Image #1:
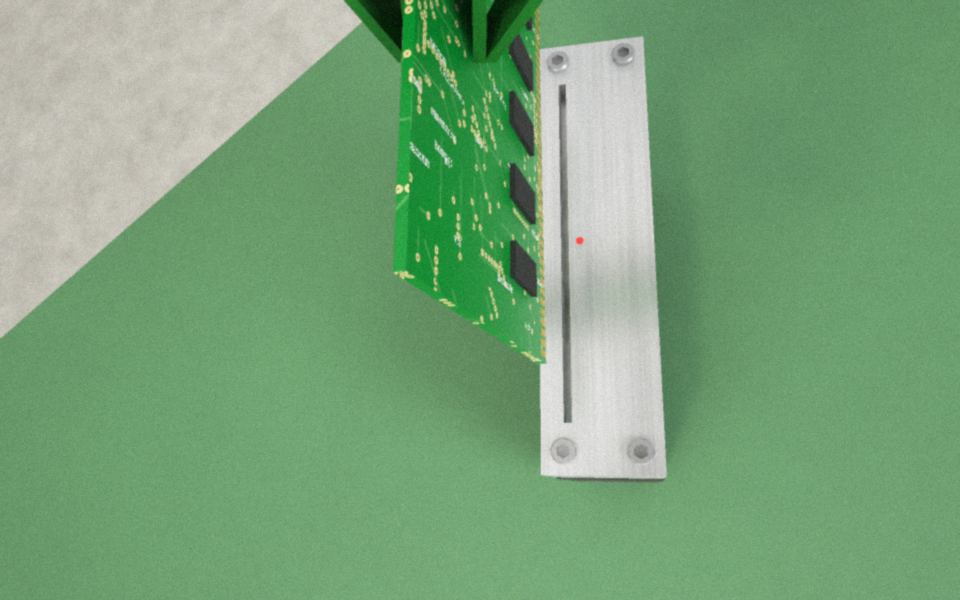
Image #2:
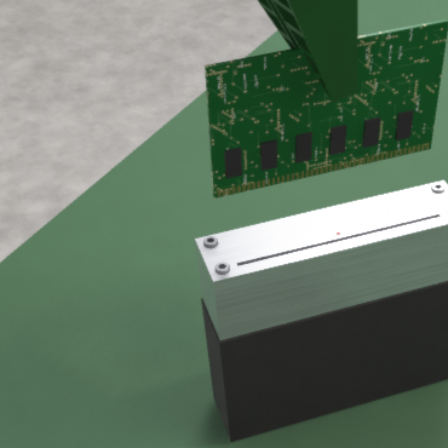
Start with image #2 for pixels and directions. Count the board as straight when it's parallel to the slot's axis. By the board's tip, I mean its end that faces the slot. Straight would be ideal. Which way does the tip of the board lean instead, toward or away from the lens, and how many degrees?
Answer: Away from the lens, 6.1°
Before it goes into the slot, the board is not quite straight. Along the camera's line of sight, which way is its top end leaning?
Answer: Toward the camera
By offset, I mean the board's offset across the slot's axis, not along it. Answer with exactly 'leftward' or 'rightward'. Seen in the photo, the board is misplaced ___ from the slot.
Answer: leftward
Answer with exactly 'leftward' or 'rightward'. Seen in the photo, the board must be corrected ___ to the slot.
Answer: rightward
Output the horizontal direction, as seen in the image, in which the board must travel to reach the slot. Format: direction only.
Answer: right
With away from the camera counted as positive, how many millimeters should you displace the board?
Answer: 3.8 mm
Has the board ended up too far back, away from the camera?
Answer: No
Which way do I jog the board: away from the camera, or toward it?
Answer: away
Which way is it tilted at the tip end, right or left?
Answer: left
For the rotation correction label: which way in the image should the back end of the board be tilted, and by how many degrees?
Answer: Left, 2.6°
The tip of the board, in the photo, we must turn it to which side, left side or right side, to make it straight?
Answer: right
